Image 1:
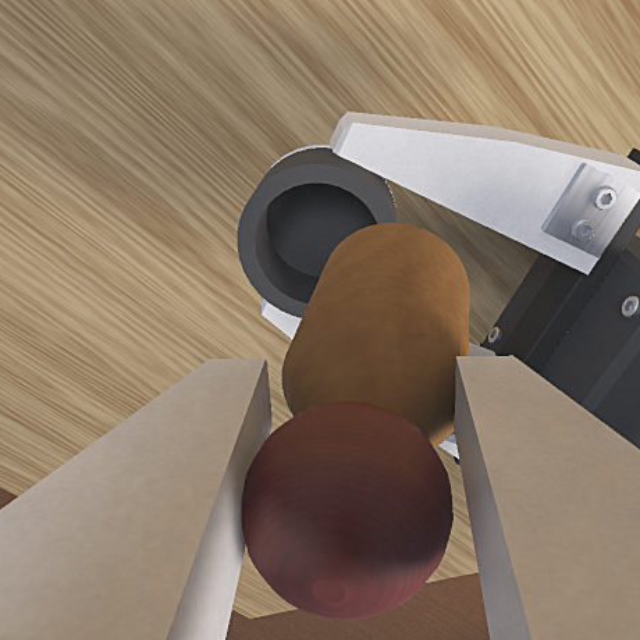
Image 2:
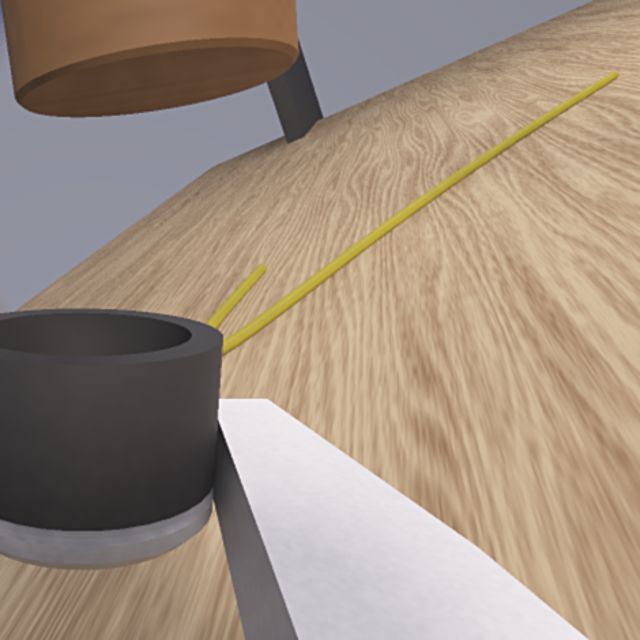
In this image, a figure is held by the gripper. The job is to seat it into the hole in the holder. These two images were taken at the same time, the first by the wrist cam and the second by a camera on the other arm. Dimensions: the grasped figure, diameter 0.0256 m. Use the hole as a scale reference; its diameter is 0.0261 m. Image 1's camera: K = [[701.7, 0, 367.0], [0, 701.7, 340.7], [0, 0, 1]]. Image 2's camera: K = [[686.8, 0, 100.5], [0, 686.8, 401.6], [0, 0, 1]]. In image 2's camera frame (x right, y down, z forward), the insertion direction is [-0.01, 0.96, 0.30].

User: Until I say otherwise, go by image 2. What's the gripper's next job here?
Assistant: Tilt the figure's tail end 8.0° to the right and 3.9° nearer to the camera, pivoting on its leading end. Move the figure 6.9 mm to the left and 13.4 mm further from the camera. Then guide it straight in.
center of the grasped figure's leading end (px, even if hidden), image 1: (394, 291)
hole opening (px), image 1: (318, 246)
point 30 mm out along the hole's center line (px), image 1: (305, 300)
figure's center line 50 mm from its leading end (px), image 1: (351, 489)
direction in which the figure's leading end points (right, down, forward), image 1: [0.13, -0.50, 0.85]
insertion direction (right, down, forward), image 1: [0.01, -0.43, 0.90]
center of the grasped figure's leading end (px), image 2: (154, 87)
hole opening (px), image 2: (83, 331)
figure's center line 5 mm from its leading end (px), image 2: (148, 28)
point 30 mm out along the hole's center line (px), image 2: (85, 58)
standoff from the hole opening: 25.4 mm
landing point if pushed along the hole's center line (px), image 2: (145, 358)
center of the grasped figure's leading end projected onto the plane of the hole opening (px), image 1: (391, 246)
